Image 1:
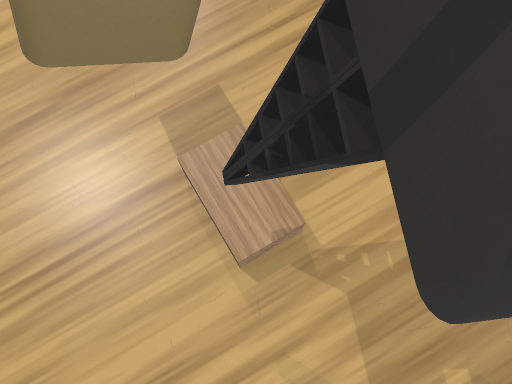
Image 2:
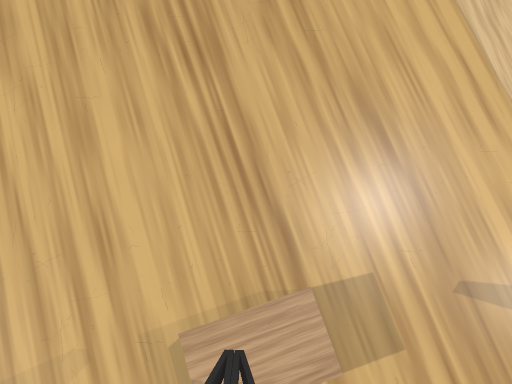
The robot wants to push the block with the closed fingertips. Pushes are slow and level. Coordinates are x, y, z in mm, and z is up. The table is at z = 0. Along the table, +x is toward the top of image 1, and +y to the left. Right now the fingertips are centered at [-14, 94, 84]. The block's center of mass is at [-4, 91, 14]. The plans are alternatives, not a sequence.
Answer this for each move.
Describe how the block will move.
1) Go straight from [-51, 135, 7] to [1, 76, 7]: It slides, and turns counterclockwise by about 55° (seen from above).
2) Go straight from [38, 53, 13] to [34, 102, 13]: It slides, and turns counterclockwise by about 15° (seen from above).
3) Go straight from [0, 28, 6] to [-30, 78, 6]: It slides, and turns clockwise by about 30° (seen from above).
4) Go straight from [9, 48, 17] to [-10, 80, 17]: It slides, and turns clockwise by about 20° (seen from above).
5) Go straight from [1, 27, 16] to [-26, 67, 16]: It slides, and turns clockwise by about 15° (seen from above).
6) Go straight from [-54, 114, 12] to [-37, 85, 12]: It slides, and turns counterclockwise by about 25° (seen from above).
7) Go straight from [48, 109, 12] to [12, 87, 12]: It slides, and turns clockwise by about 30° (seen from above).
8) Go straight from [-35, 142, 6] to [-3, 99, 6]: It slides, and turns clockwise by about 20° (seen from above).
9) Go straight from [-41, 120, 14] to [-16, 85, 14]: It slides, and turns counterclockwise by about 35° (seen from above).
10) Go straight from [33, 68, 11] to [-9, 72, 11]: It slides, and turns clockwise by about 15° (seen from above).
